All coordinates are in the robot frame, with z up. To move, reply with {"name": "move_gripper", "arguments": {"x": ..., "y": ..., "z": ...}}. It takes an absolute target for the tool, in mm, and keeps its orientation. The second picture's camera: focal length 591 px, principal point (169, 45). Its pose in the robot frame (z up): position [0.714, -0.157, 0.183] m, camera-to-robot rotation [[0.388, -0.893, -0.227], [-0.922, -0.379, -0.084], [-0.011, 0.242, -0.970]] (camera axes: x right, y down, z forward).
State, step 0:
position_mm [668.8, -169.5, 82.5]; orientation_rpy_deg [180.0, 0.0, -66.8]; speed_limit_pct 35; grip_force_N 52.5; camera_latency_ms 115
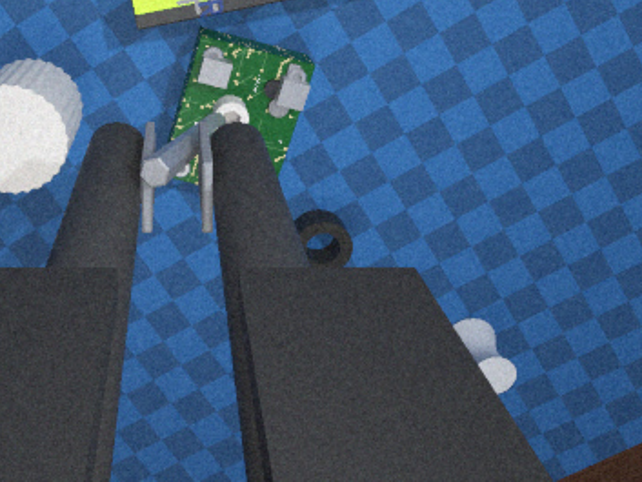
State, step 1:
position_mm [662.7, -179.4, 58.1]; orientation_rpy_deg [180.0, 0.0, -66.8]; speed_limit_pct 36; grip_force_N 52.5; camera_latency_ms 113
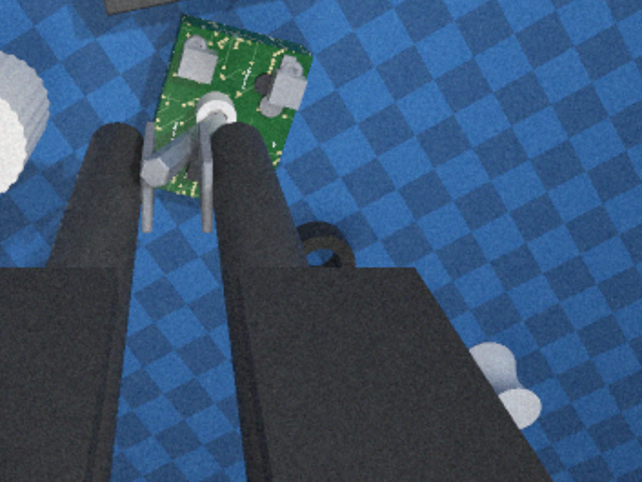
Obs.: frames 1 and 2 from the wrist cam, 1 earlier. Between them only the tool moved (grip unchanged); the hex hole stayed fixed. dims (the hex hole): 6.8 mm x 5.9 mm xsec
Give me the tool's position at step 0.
[668.8, -169.5, 82.5]
